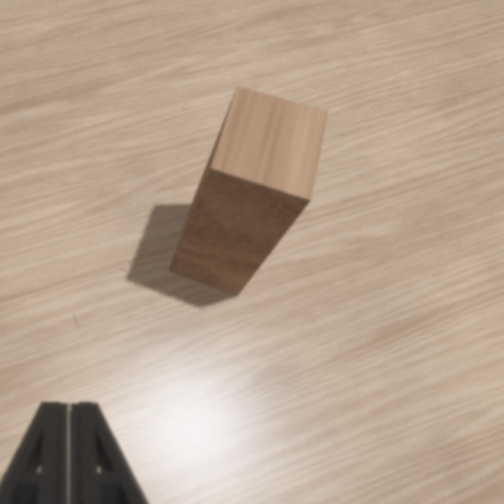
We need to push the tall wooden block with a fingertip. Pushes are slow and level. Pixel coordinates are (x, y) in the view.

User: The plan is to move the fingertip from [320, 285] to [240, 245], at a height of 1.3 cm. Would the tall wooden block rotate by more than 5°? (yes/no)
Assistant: no
